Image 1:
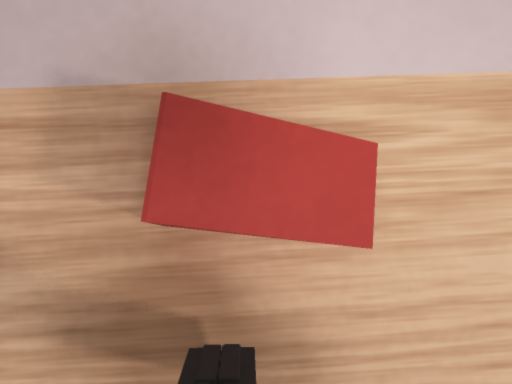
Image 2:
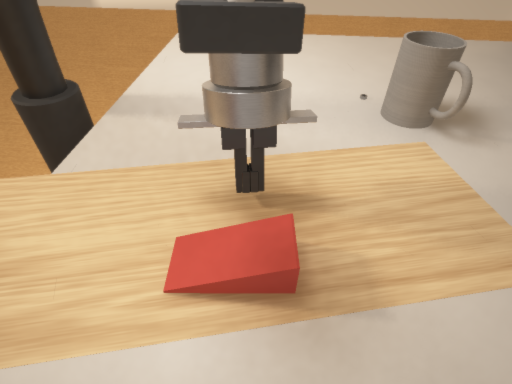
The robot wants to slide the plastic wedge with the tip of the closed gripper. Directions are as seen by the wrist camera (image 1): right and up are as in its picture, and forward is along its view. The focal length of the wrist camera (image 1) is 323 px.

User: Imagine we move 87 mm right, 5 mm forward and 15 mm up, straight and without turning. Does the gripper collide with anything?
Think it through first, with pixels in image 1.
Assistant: Path of the gripper's tip: (222, 367) to (422, 327)
Height above the table: 12 mm to 12 mm
Nothing is in the way.
Answer: No.

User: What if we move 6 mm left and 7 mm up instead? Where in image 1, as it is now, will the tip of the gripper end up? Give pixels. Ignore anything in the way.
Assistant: (207, 350)
